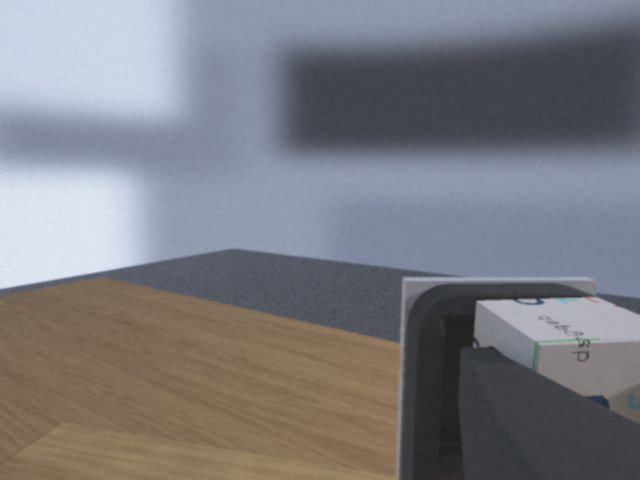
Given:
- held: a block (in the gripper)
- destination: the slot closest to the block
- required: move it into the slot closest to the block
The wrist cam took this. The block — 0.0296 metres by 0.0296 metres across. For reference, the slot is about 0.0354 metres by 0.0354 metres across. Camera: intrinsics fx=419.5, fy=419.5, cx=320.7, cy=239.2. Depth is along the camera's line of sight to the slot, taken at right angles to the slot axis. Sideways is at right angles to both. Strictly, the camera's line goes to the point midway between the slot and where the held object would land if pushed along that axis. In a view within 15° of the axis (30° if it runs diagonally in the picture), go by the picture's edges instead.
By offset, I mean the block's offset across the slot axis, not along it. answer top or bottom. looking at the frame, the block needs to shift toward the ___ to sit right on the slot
bottom
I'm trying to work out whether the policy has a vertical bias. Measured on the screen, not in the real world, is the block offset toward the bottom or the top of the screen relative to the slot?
Top
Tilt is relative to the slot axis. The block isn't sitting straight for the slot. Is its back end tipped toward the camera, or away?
Away
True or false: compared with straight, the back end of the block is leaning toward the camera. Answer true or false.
false
